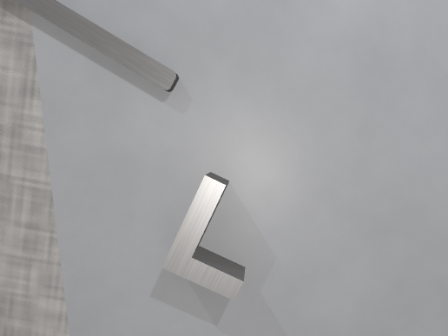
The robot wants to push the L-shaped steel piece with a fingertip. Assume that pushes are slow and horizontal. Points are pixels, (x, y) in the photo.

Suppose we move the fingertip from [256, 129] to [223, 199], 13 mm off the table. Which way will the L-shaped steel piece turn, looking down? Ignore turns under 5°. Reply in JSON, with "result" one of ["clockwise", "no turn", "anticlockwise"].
{"result": "no turn"}

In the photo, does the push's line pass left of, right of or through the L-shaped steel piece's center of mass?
Through it

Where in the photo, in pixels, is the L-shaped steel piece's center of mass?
[203, 240]
